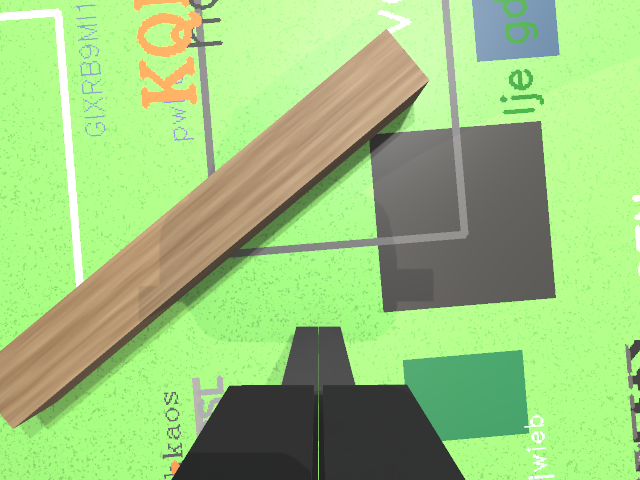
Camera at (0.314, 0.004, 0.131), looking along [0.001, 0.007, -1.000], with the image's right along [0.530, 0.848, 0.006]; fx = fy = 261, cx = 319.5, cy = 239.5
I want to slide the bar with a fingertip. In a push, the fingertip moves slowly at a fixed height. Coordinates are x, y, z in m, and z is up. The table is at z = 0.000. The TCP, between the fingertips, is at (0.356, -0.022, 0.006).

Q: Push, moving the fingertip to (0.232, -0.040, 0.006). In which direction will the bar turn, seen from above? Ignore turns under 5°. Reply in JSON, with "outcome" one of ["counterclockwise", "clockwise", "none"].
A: {"outcome": "counterclockwise"}
